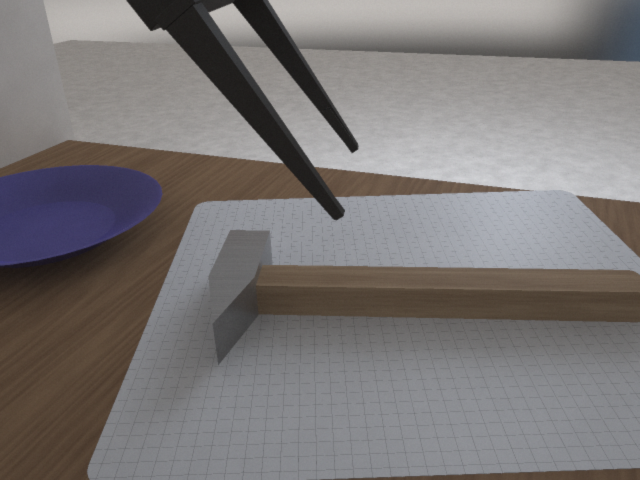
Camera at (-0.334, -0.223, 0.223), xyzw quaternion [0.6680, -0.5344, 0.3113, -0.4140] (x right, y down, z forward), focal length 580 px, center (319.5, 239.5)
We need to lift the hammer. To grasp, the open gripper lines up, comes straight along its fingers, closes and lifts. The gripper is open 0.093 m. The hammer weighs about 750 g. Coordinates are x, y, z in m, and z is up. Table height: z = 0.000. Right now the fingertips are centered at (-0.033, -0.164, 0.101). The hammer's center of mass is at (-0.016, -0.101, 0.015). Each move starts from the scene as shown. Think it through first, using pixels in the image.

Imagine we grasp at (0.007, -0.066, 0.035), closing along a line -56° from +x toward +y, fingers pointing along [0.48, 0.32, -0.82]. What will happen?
Open fingertips: (159, 248) and (287, 224)
Their height above the table: 0.035 m
Way in: clear.
Between the pads: nothing. They close 0.004 m short of it.
Answer: The fingers miss it, and close on air.

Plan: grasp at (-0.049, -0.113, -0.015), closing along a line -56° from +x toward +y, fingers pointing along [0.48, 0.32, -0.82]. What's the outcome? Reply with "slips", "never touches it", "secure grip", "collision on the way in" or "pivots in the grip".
Open fingertips: (197, 366) and (334, 332)
Their height above the table: -0.015 m
Way in: a finger hits the table at (342, 324).
Answer: collision on the way in
